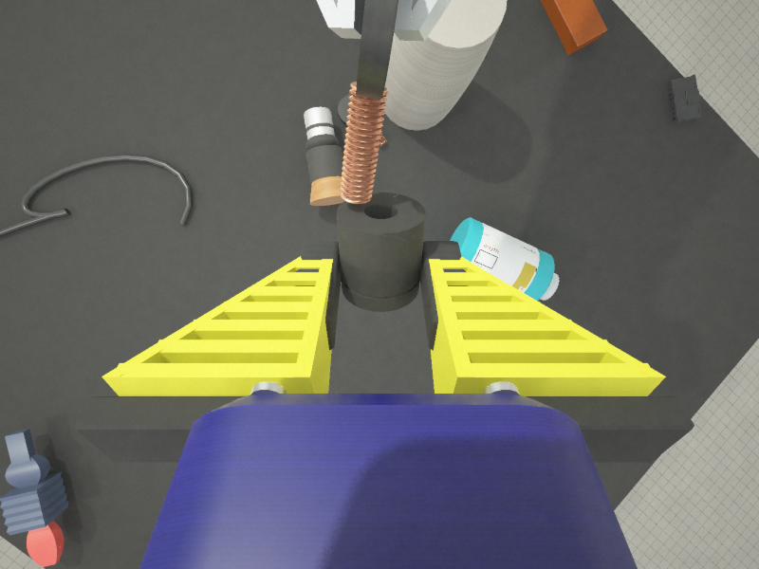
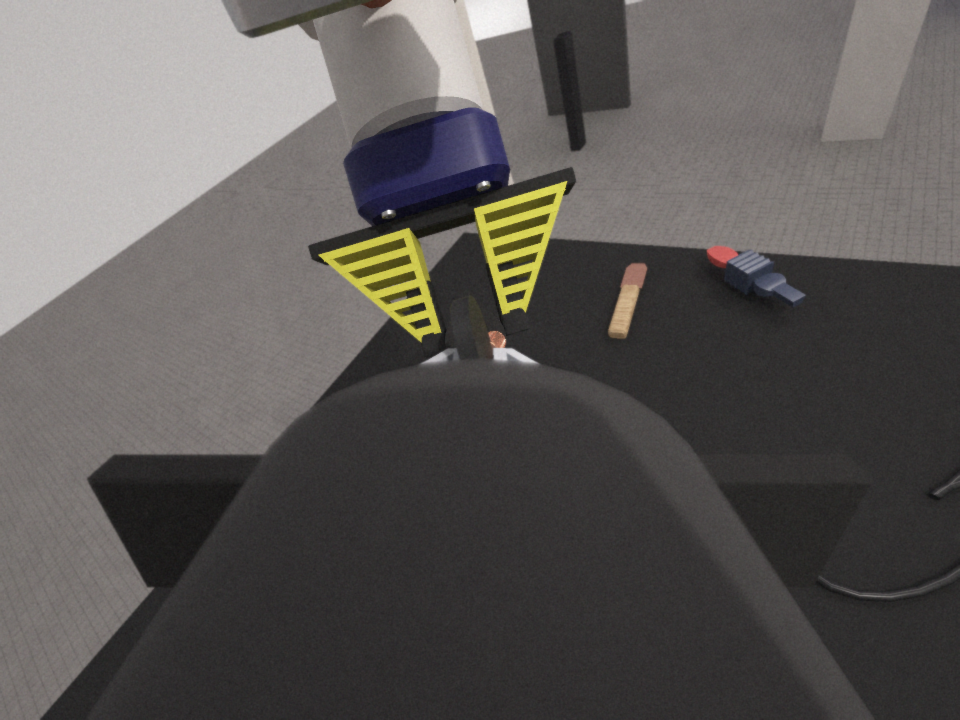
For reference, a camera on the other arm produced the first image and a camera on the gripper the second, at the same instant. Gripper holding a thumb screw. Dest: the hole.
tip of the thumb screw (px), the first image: [355, 196]
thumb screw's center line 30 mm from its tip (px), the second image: [482, 356]
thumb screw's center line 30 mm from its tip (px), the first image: [373, 57]
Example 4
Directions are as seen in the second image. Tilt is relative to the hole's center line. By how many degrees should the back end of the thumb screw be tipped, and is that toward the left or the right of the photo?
9°, toward the right.
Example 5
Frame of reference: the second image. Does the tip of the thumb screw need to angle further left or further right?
Further left
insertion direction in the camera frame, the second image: [-0.01, -0.17, 0.99]
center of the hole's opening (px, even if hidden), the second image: [475, 340]
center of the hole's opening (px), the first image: [381, 211]
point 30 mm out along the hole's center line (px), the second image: [475, 353]
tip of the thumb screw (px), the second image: [494, 341]
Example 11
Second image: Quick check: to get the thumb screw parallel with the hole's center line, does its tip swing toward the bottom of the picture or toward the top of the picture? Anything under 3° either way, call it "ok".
ok
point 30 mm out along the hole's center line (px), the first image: [382, 72]
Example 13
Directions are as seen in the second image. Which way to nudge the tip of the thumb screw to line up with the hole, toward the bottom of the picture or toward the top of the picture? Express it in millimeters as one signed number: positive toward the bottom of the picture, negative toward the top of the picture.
-0.2
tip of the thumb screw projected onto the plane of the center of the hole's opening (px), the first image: [355, 207]
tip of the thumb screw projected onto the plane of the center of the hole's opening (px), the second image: [494, 340]
